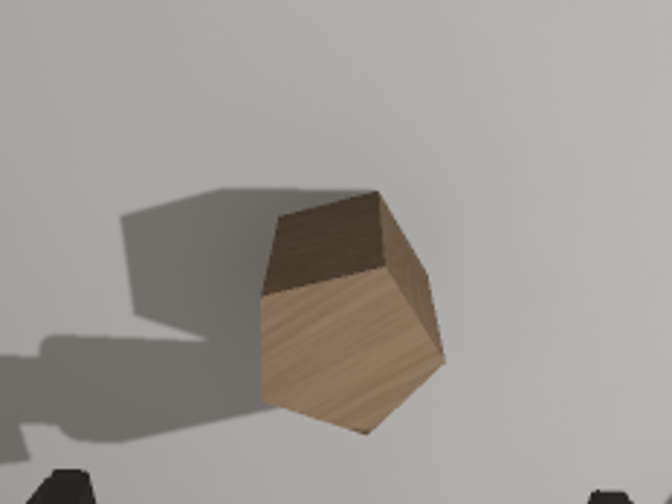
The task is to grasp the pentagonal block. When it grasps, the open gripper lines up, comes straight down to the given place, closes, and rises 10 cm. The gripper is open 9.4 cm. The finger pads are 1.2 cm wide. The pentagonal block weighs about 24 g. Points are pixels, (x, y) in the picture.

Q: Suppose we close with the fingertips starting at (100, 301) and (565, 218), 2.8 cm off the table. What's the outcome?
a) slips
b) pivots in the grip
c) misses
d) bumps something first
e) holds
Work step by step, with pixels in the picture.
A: Way in: clear.
The fingers overlap it by 1.3 cm from their tips.
Width at the pads: 2.8 cm
Once gripped, the pads press on it about 20° from head-on.
Weight: about 24 g
Center of mass: (344, 308), 1.4 cm horizontally from the middle of where it's gripped
The pads can hold that.
Answer: e
